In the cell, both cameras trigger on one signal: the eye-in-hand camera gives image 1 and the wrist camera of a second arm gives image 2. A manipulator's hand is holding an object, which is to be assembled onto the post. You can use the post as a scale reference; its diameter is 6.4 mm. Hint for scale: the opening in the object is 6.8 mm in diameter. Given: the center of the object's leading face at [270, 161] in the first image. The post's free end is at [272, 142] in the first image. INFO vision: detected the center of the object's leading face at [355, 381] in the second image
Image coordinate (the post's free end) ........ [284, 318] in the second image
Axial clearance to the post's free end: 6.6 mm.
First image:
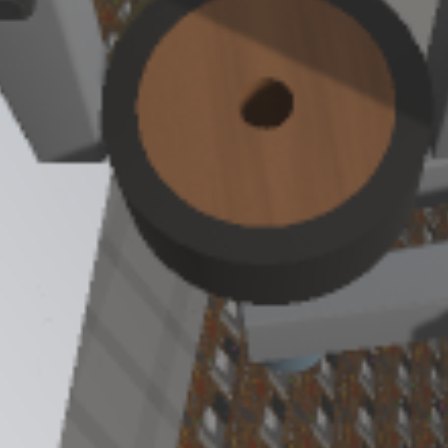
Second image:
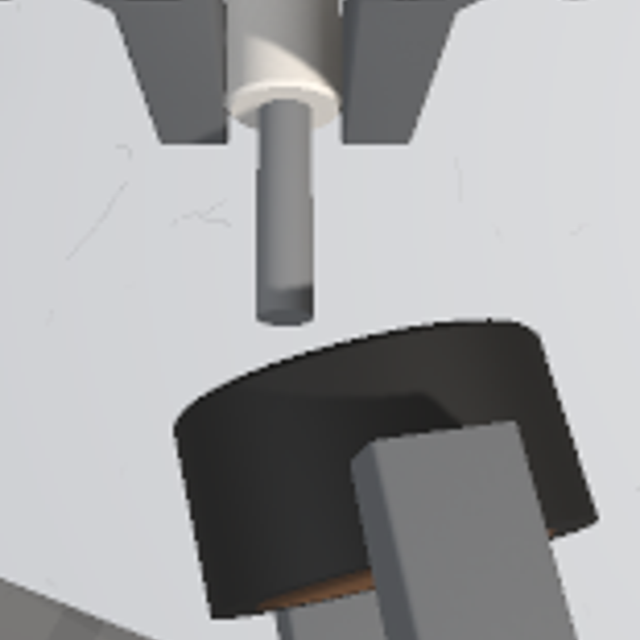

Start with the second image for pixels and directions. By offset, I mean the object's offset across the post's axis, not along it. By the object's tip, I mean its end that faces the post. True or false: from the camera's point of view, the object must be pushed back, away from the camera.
False
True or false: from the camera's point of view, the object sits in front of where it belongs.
False
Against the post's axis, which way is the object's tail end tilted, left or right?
right
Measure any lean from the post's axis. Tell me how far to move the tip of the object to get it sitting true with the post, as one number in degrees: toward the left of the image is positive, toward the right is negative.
-13°
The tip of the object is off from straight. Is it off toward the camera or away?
toward
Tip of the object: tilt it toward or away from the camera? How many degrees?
Away, 2°
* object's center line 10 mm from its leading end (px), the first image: [268, 133]
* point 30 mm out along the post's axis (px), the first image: [260, 4]
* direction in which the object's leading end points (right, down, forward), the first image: [0.05, 0.38, 0.92]
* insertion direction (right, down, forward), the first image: [0.07, 0.58, 0.81]
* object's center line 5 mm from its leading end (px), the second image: [367, 426]
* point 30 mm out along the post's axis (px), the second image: [285, 611]
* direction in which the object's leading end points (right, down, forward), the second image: [-0.22, -0.89, 0.40]
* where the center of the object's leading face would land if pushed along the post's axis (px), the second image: [353, 321]
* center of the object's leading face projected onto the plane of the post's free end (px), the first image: [272, 187]
